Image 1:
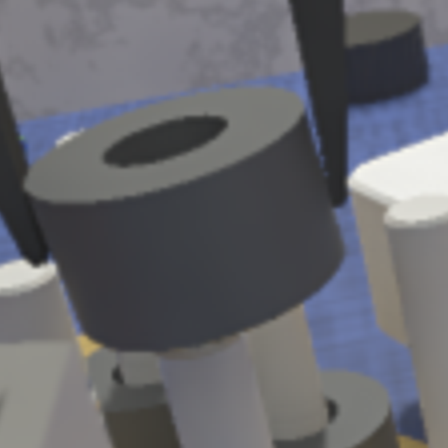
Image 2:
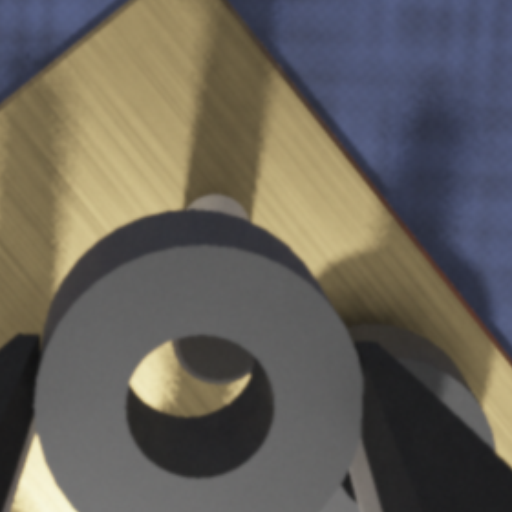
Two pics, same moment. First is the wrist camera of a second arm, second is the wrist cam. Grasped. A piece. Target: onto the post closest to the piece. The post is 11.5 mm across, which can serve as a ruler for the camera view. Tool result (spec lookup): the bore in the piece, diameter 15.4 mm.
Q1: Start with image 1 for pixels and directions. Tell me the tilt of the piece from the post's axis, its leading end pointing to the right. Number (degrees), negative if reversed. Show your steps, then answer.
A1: Leading end at (214, 284)
10 mm back along its center line: (189, 212)
If it were straight, that would be at (195, 211)
The difference has a component of 5.8 px to the left
At about 8.31 px/mm, that's 5.8 / 8.31 = 0.7 mm
Its tail end leans asin(0.7 / 10) = 4° that way, so its leading end points to the right
Answer: 4
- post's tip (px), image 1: (197, 332)
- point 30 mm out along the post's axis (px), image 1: (137, 108)
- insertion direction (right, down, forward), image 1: [0.14, 0.88, 0.46]
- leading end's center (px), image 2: (188, 352)
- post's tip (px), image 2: (219, 340)
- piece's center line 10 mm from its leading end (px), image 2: (194, 379)
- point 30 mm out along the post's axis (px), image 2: (222, 422)
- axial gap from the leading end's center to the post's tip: 6.1 mm
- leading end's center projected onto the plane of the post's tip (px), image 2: (189, 338)
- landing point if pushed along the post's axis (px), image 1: (225, 327)
